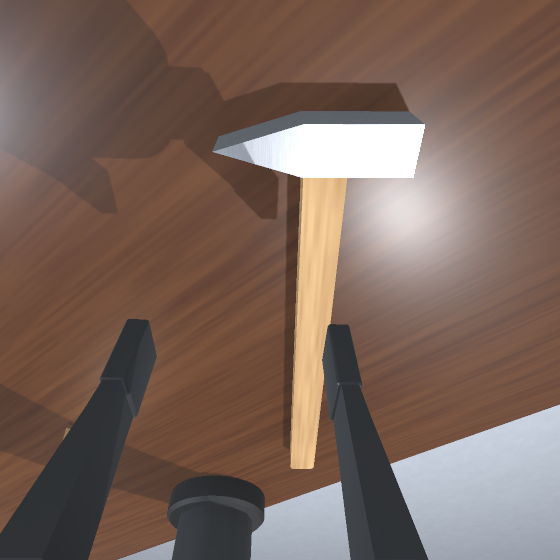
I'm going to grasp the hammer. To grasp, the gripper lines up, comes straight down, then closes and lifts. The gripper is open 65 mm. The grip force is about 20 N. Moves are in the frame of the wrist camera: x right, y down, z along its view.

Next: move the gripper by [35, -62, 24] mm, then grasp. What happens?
It's held firmly, and lifts cleanly.

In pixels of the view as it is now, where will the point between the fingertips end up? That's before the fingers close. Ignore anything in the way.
[323, 192]
